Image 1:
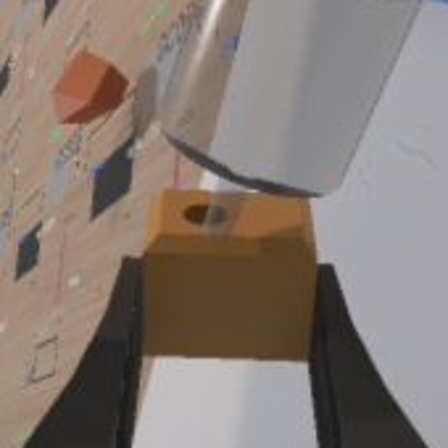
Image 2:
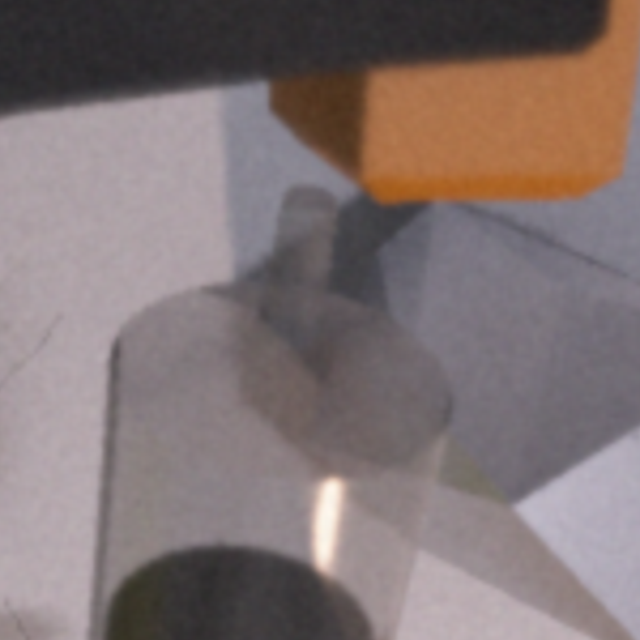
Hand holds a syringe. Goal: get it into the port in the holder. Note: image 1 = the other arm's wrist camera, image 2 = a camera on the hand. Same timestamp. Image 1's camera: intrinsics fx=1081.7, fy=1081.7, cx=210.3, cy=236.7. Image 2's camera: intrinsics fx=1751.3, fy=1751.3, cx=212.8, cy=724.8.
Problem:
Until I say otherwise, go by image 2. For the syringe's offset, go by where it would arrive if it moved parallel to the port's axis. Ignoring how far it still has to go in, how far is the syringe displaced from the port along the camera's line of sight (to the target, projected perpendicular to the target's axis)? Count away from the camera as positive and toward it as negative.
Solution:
-1.0 mm
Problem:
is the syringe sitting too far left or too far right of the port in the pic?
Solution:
too far left
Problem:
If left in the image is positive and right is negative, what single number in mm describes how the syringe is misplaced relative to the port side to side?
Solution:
+6.9 mm
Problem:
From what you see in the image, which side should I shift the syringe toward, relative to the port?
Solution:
The right
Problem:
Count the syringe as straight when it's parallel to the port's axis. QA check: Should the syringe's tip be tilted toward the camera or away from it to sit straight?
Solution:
The tip should be tilted 16° away from the camera.
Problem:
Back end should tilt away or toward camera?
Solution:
toward
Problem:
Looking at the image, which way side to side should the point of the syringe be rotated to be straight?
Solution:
Left
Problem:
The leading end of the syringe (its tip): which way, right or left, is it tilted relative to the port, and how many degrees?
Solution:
Right, 6°
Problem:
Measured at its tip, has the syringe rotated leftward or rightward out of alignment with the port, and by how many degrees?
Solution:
Rightward, 6°
